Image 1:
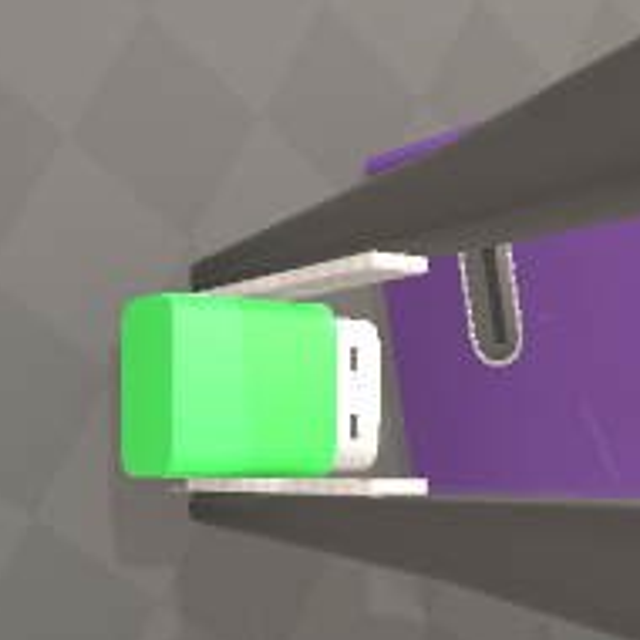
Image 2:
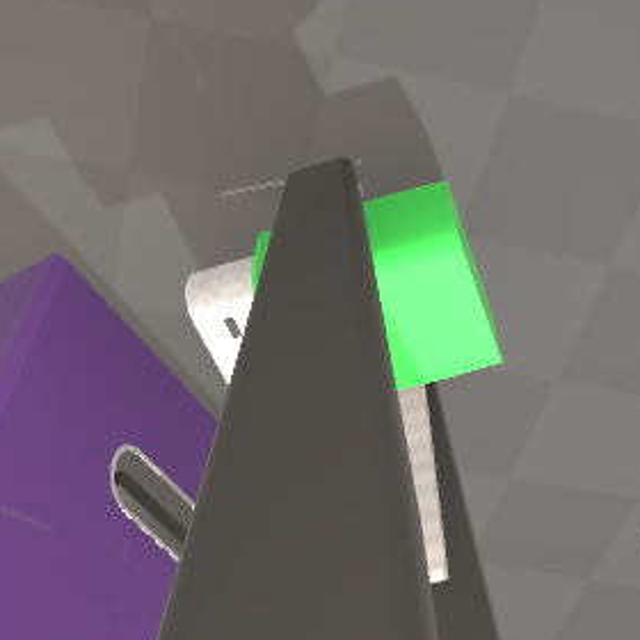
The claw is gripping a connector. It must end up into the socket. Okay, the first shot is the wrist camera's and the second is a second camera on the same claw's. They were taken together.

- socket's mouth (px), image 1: (488, 283)
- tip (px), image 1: (361, 395)
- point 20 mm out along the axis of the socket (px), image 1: (368, 304)
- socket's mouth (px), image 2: (166, 512)
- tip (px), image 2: (218, 342)
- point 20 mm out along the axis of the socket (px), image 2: (309, 454)
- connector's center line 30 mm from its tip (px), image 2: (456, 276)
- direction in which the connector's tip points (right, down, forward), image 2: [-0.94, 0.29, 0.15]
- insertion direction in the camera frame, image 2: [-0.86, 0.44, 0.26]
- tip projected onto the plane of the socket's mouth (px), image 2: (128, 383)
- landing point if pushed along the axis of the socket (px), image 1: (438, 378)
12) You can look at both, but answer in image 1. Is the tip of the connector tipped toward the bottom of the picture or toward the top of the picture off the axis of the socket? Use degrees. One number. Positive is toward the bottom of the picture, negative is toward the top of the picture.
12
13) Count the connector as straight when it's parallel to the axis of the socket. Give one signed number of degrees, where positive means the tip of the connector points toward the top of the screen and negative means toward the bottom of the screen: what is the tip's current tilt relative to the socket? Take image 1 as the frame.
-12
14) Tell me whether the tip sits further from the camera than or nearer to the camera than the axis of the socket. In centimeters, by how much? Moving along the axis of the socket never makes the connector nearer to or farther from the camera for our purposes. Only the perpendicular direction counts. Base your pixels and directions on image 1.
further, 1.18 cm
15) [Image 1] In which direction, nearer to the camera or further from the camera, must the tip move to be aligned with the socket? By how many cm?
nearer, 1.18 cm
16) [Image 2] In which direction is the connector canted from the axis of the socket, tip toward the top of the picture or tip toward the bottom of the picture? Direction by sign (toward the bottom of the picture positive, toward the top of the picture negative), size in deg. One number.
-8
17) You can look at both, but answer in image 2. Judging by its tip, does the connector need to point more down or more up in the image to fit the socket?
down
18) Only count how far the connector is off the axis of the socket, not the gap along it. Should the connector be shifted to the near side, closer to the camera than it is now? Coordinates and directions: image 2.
Yes
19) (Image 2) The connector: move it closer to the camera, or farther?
Closer
